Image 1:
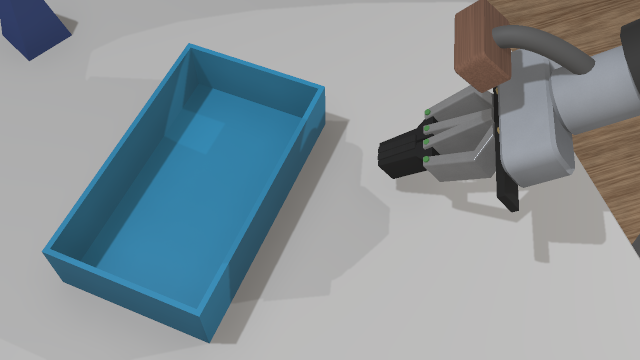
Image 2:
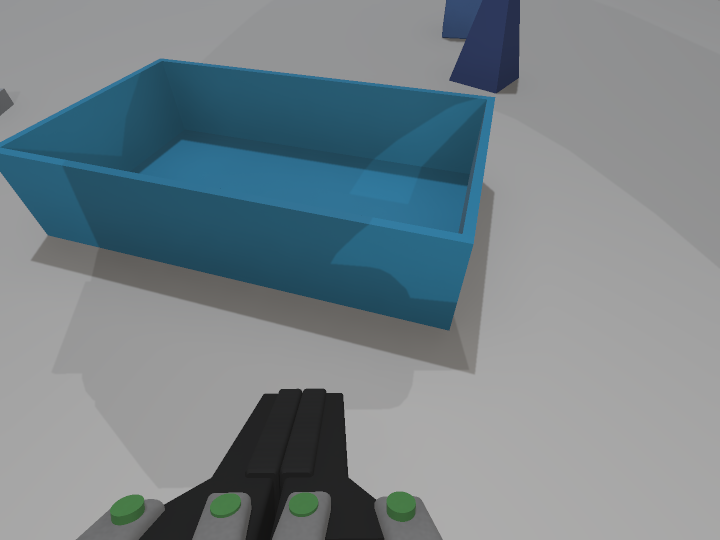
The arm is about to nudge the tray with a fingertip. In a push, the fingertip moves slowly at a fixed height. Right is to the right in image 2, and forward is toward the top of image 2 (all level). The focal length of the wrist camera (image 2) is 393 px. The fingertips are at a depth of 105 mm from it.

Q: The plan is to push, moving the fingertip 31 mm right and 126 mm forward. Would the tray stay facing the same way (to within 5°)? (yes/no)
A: no

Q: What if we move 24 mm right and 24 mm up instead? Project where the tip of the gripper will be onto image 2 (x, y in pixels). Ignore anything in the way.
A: (400, 387)

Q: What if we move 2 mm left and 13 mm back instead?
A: (290, 482)

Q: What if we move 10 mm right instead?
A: (341, 429)

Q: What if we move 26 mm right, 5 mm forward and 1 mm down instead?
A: (398, 415)

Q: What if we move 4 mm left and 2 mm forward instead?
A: (289, 421)

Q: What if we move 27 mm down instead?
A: (312, 464)
